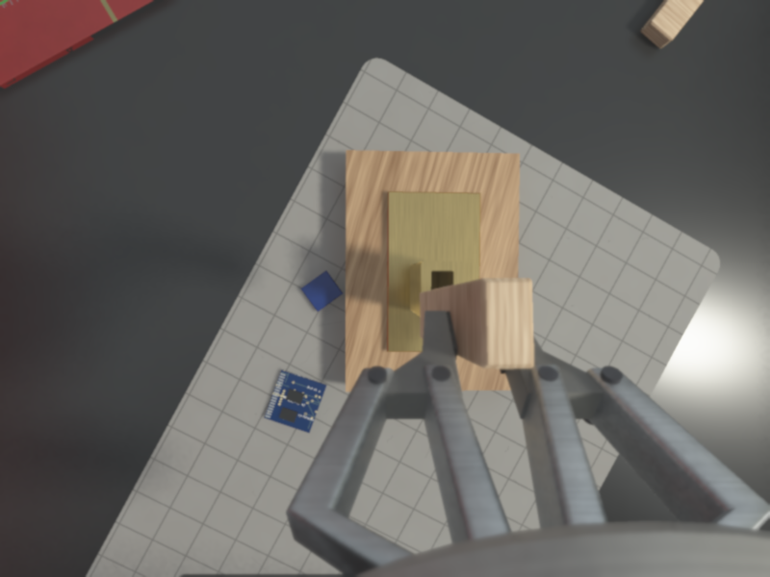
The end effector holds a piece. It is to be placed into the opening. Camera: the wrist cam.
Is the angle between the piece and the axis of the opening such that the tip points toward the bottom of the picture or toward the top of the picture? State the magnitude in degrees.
4.3° down
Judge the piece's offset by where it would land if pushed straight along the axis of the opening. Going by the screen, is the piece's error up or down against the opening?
The error is down on the screen.
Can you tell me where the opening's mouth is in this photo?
[442, 290]
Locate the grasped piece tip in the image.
[433, 315]
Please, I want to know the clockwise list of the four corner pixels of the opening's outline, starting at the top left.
[431, 270], [453, 270], [453, 309], [430, 309]
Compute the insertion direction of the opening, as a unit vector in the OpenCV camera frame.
[-0.05, -0.03, 1.00]
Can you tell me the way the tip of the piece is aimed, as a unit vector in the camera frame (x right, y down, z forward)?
[-0.07, 0.05, 1.00]
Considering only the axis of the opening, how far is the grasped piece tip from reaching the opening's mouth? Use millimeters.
Can't tell exactly from nearly end-on: roughly 19 to 42 mm. A side view would help.
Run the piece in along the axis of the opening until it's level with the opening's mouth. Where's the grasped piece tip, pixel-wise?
[421, 308]
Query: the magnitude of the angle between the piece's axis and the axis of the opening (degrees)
4.4
